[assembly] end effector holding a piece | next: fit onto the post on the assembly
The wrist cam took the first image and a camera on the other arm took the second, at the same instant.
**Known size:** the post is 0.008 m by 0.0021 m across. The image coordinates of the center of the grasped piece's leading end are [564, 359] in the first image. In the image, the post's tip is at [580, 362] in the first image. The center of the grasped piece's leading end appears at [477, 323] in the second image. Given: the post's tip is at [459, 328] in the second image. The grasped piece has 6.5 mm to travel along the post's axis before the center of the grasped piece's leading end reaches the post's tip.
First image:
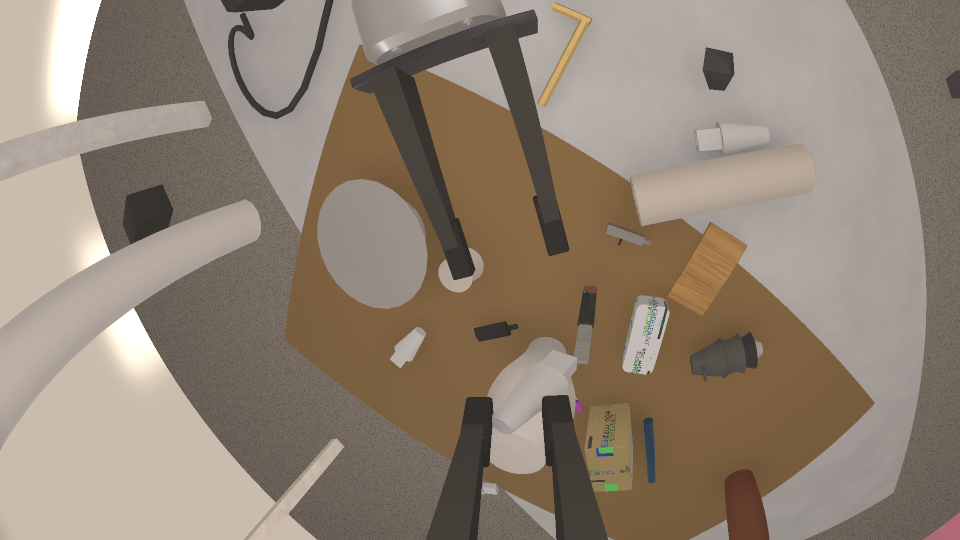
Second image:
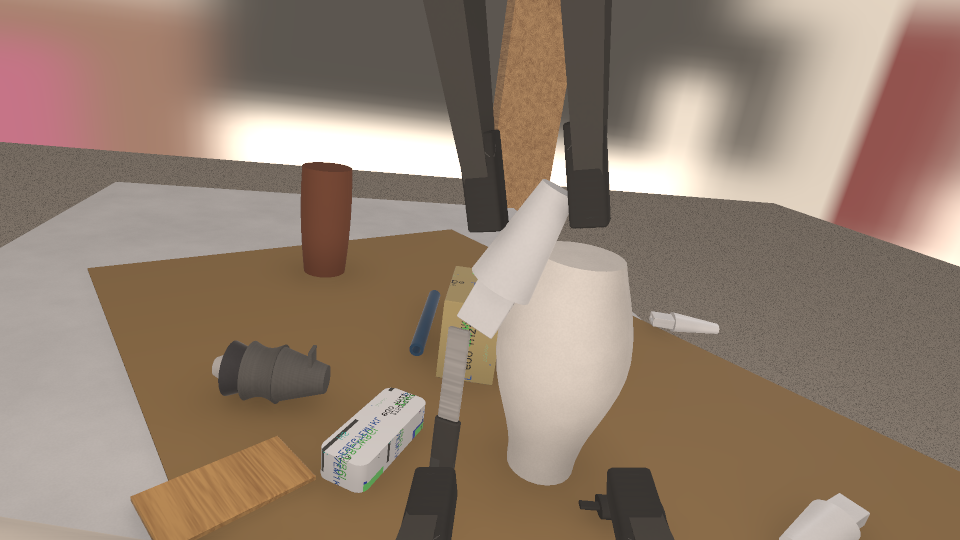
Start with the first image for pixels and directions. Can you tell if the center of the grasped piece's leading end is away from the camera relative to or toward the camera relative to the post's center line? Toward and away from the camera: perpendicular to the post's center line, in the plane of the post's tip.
Toward

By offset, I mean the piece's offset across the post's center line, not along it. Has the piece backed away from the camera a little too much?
No

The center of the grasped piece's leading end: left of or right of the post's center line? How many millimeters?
Left, 7.9 mm

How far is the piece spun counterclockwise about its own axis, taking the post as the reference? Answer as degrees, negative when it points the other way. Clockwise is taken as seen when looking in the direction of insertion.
0

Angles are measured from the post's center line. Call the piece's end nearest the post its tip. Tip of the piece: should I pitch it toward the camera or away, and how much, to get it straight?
Away, 3°

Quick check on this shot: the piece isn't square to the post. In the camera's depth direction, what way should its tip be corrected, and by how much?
Away from the camera, 3°
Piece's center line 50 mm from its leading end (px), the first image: [502, 423]
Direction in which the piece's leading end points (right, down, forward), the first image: [0.64, -0.33, 0.70]
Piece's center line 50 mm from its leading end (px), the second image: [556, 193]
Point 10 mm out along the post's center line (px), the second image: [463, 302]
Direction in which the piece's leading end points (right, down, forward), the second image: [-0.45, 0.79, 0.40]
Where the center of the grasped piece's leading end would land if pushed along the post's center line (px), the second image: [474, 341]
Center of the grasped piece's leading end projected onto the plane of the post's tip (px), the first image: [566, 352]

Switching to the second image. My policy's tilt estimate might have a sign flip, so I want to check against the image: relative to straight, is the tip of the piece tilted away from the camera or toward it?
The tip is tilted away from the camera.

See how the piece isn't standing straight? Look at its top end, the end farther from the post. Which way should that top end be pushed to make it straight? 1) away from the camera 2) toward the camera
1
